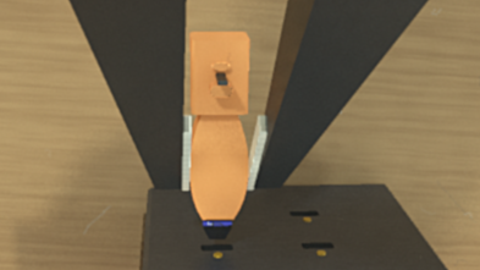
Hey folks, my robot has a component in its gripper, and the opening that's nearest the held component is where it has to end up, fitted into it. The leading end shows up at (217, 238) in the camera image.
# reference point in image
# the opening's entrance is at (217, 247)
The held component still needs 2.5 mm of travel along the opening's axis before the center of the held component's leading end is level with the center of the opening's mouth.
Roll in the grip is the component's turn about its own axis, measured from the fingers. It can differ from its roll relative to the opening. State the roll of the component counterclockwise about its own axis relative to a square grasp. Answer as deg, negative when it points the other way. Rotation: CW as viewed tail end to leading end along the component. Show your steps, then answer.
Across its leading end, its midline runs from (209, 238) to (224, 238)
Square in the fingers, that would run from (209, 238) to (224, 238)
So it's rolled about 0°
So: 0
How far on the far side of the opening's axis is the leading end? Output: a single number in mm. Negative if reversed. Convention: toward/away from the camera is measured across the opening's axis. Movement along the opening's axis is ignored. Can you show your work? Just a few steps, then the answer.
Leading end at (217, 238), opening at (217, 247)
Gap along the axis ≈ 2.5 mm
Pushed straight in, it lands at (217, 248)
Its miss has a component of 0.5 px closer to the camera
Scale that way ≈ 1.8 px/mm
Offset = 0.5 / 1.8 = 0.3 mm
So: -0.3
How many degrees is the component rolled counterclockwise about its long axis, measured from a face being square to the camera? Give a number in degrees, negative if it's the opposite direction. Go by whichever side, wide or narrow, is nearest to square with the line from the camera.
+4
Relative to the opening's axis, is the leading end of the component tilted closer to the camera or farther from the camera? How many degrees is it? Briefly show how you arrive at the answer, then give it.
If it were straight, the component would be seen about 66° from end-on
It's seen about 65° from end-on
Its tail end leans 66 - 65 = 1° closer to the camera, so its leading end points farther from the camera
So: farther, 1 degree
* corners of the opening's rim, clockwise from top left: (200, 244), (232, 244), (233, 250), (201, 250)
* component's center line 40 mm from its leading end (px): (218, 66)
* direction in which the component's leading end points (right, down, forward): [-0.01, 0.90, 0.43]
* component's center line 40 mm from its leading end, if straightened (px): (218, 66)
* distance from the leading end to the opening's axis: 0.3 mm
